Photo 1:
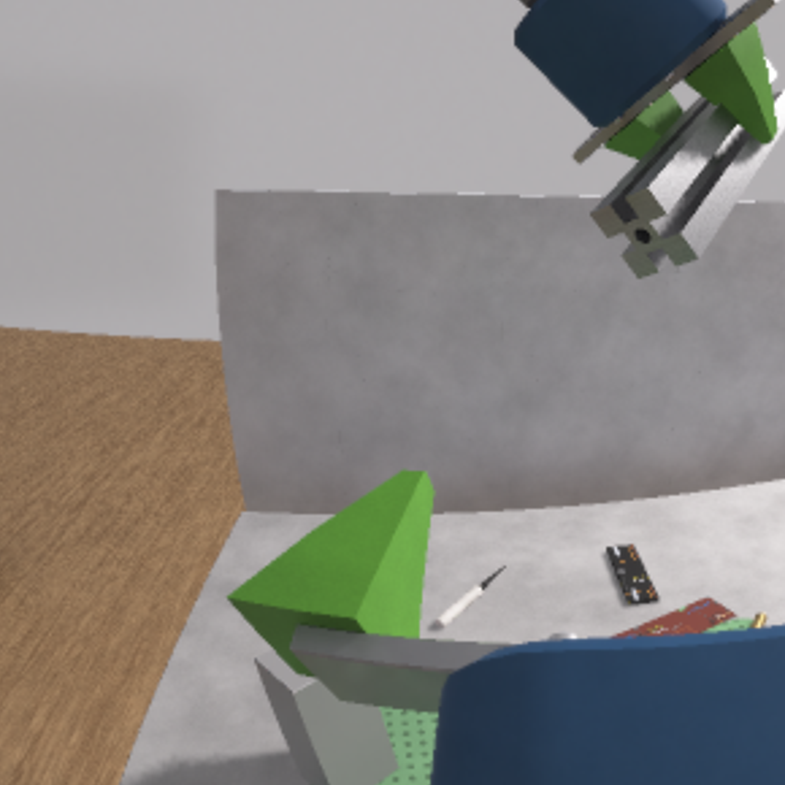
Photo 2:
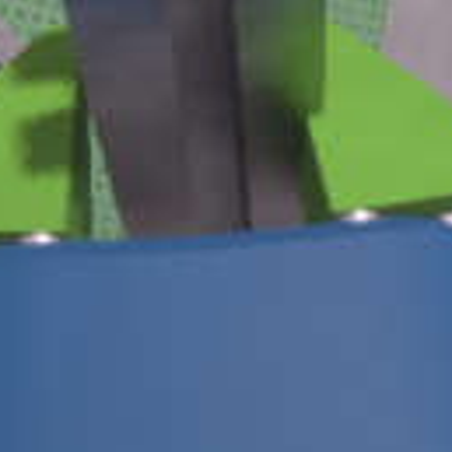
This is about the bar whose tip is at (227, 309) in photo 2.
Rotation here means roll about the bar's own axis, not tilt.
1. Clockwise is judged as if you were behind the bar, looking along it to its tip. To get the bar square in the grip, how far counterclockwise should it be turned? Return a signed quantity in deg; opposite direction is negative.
-8
